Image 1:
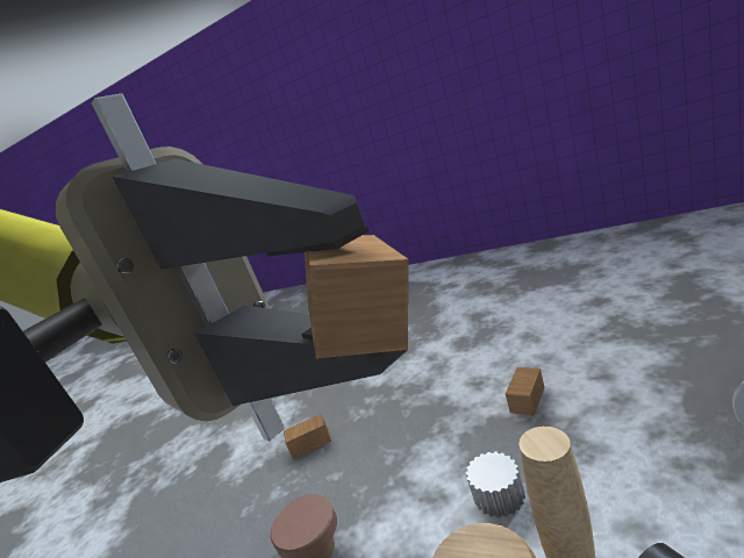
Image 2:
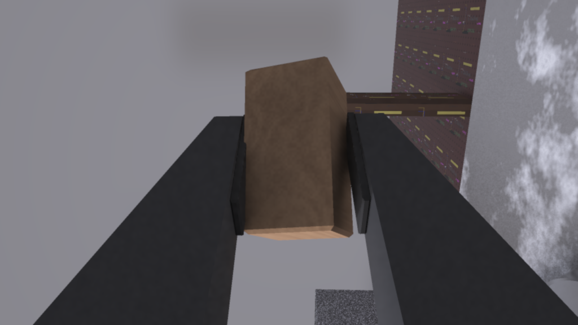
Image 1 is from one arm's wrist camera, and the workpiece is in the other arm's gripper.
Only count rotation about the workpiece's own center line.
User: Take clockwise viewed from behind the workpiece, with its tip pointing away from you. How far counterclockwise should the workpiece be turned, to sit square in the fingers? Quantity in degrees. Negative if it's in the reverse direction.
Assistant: -18
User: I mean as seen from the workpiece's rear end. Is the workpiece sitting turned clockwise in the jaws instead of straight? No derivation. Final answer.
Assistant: No
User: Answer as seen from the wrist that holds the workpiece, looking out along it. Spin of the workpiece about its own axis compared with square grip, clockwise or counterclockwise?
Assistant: Counterclockwise
